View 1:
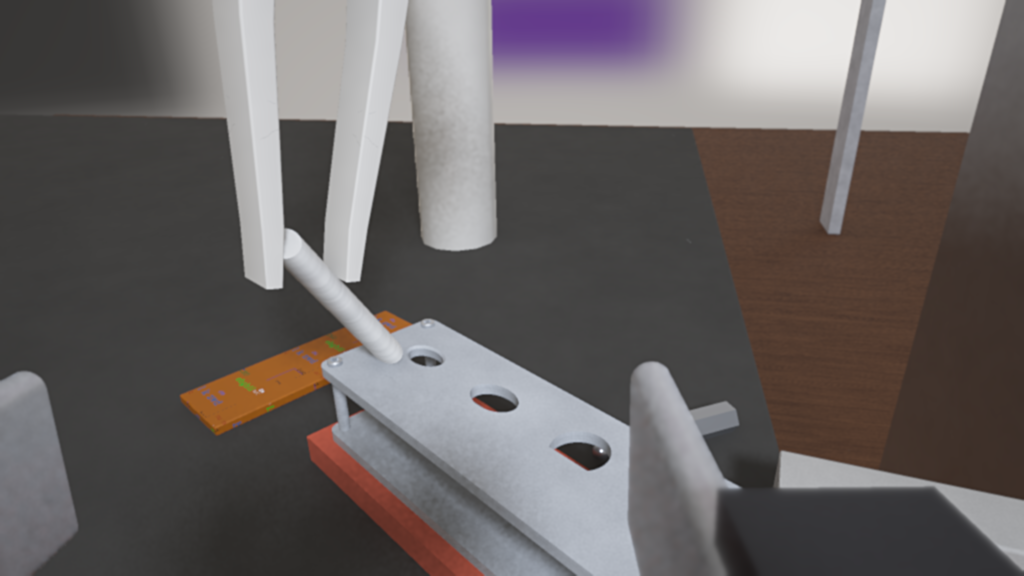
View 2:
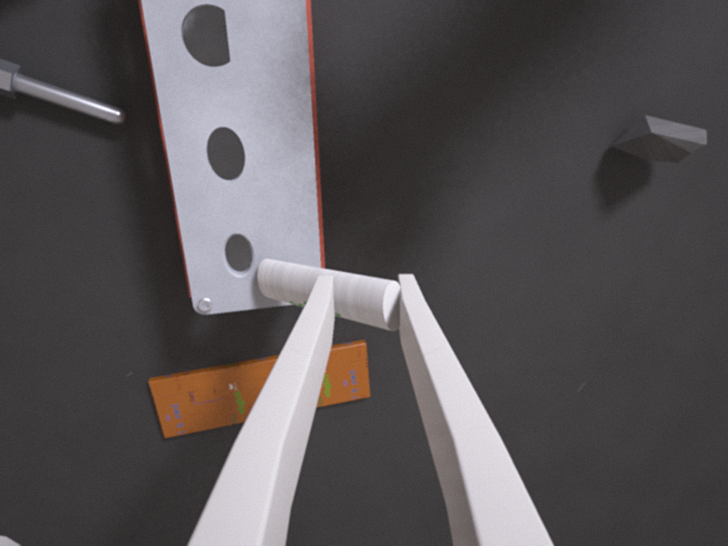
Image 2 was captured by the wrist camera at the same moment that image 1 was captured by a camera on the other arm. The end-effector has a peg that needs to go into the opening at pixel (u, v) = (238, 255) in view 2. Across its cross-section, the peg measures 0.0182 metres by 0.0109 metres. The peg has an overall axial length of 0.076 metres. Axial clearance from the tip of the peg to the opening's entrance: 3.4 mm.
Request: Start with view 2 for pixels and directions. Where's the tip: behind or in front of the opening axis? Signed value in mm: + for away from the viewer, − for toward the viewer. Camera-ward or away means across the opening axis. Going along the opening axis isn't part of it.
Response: 10.4
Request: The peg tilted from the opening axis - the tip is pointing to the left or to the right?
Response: left
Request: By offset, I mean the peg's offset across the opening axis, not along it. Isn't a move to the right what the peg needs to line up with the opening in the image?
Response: No
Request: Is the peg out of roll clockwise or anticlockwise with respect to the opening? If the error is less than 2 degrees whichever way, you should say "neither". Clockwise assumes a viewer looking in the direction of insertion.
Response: neither
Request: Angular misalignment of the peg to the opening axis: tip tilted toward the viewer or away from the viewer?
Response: away
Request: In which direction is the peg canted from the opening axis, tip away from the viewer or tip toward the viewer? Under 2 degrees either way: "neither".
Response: away
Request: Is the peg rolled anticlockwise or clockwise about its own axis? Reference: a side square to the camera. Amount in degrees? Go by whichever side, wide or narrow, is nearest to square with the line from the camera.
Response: anticlockwise, 25.2 degrees
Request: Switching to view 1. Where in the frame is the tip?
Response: (387, 349)
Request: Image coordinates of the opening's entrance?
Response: (425, 355)
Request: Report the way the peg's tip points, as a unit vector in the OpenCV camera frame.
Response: [0.32, 0.54, 0.78]
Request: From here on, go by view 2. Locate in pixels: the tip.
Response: (268, 278)
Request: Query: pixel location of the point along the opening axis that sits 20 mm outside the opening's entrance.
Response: (238, 271)
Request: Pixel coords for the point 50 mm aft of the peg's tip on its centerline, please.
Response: (342, 295)
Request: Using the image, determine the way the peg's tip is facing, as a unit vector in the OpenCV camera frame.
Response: [-0.71, -0.12, 0.69]
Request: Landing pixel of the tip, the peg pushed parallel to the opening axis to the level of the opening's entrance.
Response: (267, 275)
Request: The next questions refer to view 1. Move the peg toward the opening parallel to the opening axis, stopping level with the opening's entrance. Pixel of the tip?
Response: (387, 356)
